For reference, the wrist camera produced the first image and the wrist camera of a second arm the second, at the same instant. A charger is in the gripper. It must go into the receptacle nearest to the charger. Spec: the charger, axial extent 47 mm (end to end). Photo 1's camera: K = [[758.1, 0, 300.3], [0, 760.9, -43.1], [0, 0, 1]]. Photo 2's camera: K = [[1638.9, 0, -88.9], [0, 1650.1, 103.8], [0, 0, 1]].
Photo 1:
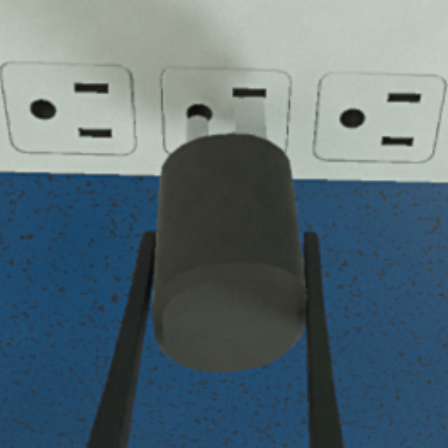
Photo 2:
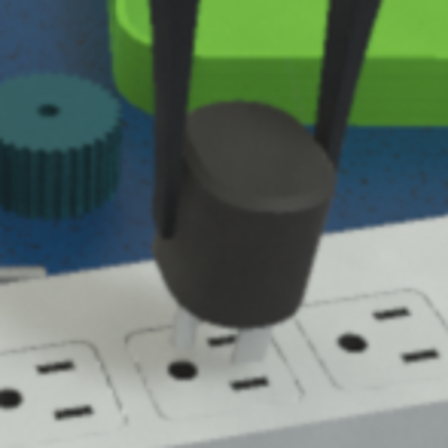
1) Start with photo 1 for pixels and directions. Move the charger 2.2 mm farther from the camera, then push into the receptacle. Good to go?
No. Swing the charger's tail end 5.2° left and 4.9° closer to the camera, pivoting on its tip. Then make that move, and slide it straight in.
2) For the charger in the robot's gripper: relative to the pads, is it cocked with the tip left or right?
Left
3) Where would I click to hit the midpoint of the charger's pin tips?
(224, 121)
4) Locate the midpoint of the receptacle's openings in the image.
(225, 114)
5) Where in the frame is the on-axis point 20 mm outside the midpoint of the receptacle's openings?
(219, 180)
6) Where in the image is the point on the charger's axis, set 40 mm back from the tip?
(229, 290)
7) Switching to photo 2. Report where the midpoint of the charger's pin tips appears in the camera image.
(209, 340)
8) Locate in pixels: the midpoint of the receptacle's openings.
(212, 365)
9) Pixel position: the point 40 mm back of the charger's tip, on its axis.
(249, 177)
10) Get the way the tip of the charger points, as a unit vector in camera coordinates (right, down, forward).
[-0.07, 0.80, 0.60]
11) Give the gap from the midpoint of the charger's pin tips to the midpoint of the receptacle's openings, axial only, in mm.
4.6 mm
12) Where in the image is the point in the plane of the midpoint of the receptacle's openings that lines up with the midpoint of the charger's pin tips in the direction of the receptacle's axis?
(208, 358)
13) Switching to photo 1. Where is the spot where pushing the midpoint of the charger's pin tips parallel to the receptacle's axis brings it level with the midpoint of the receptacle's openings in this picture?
(225, 107)
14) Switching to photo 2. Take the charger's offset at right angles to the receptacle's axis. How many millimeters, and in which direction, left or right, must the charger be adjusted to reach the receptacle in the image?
0.8 mm, right
